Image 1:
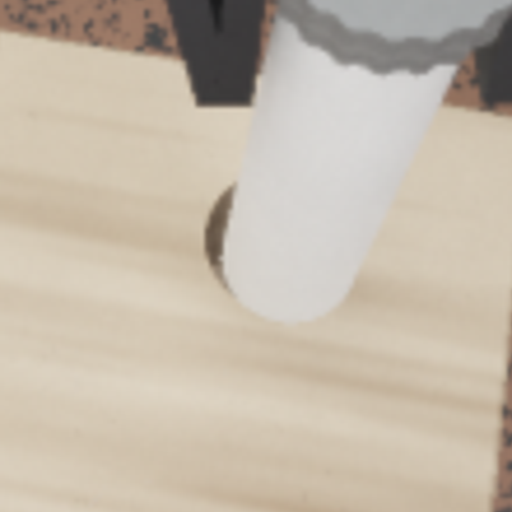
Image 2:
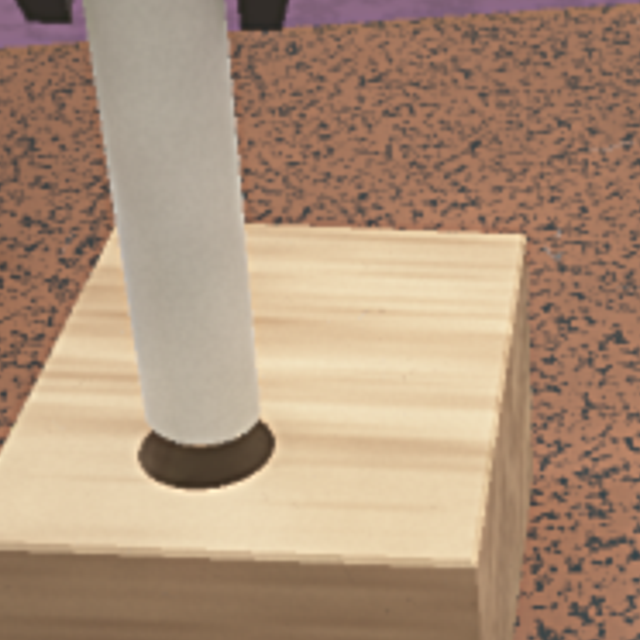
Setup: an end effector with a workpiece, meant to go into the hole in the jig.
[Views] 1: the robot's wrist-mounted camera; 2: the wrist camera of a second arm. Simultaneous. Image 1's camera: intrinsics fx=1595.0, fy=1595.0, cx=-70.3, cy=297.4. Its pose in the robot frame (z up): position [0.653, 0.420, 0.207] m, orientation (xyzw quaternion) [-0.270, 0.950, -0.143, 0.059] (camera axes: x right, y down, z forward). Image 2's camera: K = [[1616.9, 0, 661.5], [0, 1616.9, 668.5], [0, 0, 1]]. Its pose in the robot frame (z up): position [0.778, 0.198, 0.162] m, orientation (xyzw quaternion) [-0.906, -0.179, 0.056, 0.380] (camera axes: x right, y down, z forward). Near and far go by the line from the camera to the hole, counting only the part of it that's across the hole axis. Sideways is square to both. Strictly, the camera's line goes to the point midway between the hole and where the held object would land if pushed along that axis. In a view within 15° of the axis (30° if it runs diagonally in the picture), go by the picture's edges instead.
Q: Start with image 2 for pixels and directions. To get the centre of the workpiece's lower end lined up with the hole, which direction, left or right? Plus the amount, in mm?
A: Left, 0.4 mm

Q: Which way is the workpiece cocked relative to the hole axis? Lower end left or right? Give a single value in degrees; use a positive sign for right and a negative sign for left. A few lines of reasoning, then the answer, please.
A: Lower end at (203, 416)
50 mm back along its center line: (162, 68)
If it were straight, that would be at (133, 69)
The difference has a component of 28.4 px right
At about 8.73 px/mm, that's 28.4 / 8.73 = 3.3 mm
Its rear end leans asin(3.3 / 50) = 4° that way, so its lower end points left
Answer: -4

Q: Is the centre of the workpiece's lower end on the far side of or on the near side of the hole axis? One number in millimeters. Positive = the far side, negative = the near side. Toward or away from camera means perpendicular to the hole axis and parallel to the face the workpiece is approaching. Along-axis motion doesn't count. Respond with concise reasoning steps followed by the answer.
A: Image 2: lower end at (203, 416), hole at (207, 448)
Image 1: lower end at (287, 262), hole at (281, 241)
Let g be the gap along the axis, d the offset away from image 2's camera, and s the offset to the right in image 2
s ≈ 0.4 mm
In image 2 it looks 4.4 mm out along the axis: 0.81 g + 0.59 d = 4.4
In image 1 it looks -1.9 mm out along the axis: 0.38 g - 0.75 d - 0.55 s = -1.9
Solving: g = 2.8 mm, d = 3.6 mm
Answer: 3.6
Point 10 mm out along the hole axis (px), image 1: (296, 212)
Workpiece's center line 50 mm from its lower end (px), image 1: (350, 83)
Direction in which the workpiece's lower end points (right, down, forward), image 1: [0.10, 0.30, 0.95]
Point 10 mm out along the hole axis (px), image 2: (194, 388)
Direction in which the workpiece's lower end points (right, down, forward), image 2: [-0.10, 0.71, 0.69]
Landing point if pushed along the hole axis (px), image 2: (207, 432)
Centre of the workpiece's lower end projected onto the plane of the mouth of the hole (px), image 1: (283, 269)
